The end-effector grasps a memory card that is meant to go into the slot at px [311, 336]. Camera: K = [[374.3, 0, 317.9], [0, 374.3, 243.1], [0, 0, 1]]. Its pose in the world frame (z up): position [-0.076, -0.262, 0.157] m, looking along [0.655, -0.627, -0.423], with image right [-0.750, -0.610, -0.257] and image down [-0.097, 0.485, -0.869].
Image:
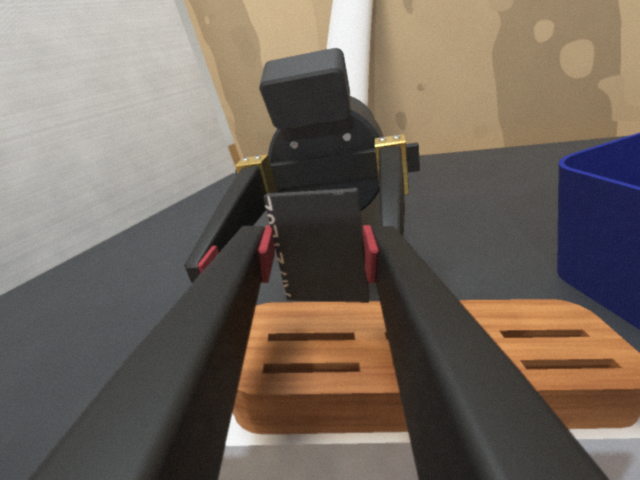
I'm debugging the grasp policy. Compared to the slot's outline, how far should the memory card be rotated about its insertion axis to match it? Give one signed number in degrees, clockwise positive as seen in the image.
-17°

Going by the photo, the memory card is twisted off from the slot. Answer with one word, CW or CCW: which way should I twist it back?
CCW

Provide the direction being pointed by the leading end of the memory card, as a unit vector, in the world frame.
[0.08, 0.08, -0.99]

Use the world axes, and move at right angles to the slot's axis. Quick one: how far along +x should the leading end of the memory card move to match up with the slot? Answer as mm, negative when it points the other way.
2

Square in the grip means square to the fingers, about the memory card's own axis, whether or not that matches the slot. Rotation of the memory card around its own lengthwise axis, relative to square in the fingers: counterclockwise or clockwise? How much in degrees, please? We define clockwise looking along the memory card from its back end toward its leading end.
16 deg clockwise

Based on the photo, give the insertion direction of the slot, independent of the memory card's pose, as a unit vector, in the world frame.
[0.20, 0.17, -0.97]

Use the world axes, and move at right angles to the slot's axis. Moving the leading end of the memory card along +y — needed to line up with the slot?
Yes

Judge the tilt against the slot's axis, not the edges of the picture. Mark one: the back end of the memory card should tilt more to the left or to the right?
right

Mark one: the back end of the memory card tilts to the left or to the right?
left

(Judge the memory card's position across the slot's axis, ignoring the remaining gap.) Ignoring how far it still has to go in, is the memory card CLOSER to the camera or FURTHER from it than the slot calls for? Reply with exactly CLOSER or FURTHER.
FURTHER

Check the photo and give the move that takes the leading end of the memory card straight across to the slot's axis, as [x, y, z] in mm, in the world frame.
[2.2, 4.3, 1.2]

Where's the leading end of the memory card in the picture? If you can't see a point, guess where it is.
(327, 299)

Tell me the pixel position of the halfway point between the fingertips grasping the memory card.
(318, 239)

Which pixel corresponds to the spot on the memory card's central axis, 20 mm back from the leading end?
(316, 236)

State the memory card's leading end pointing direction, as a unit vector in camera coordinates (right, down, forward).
[0.15, 0.89, 0.42]

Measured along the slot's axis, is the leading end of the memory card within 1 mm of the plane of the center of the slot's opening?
No

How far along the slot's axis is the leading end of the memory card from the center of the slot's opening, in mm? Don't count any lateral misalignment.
12 mm

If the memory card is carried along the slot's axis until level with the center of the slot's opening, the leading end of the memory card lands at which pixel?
(327, 332)

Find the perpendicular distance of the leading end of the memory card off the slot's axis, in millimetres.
5
